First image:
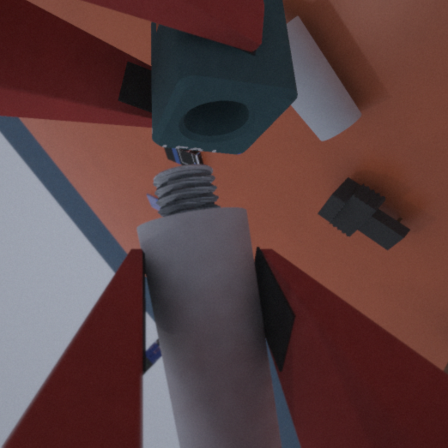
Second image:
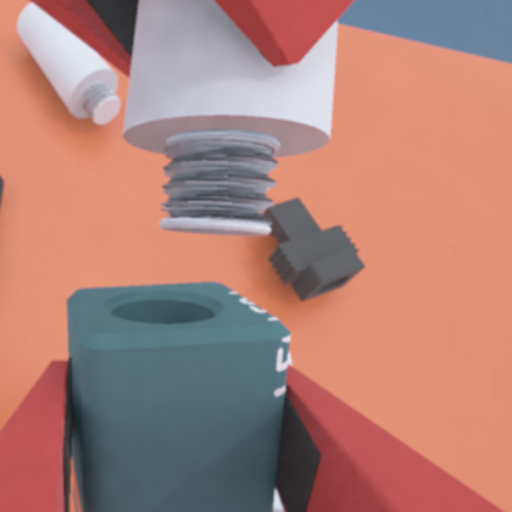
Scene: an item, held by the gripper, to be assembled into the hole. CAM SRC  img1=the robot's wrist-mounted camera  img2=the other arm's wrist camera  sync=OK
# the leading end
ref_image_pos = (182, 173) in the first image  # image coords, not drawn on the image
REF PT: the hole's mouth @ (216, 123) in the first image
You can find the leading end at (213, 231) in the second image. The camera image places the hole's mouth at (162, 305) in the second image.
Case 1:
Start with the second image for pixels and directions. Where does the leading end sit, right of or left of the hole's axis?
Right

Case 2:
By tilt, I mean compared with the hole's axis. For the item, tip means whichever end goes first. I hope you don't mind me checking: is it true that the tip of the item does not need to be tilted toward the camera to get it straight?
Yes

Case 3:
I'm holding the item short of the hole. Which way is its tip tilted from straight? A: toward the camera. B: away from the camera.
A

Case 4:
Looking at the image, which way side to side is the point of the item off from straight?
Left

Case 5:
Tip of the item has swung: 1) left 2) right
1

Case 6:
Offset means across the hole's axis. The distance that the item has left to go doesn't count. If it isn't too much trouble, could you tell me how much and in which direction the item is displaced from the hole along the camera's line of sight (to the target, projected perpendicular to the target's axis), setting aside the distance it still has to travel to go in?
6.2 mm toward the camera

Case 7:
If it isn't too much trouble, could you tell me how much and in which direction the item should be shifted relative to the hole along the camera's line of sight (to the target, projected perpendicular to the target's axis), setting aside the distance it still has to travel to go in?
6.2 mm away from the camera

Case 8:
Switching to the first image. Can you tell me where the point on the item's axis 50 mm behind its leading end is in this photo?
(217, 377)

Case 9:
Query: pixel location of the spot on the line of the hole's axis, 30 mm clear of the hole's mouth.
(224, 234)

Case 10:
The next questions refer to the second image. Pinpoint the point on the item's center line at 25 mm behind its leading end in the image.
(230, 46)

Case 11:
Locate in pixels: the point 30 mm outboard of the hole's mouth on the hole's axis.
(166, 107)

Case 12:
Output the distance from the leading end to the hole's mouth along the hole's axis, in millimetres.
12.8 mm

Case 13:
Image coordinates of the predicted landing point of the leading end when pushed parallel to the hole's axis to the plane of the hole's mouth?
(208, 318)

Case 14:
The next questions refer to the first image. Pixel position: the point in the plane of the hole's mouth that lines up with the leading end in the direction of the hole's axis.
(180, 130)

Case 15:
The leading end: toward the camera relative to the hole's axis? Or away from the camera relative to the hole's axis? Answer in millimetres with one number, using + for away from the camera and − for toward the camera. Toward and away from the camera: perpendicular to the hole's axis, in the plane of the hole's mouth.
1.6
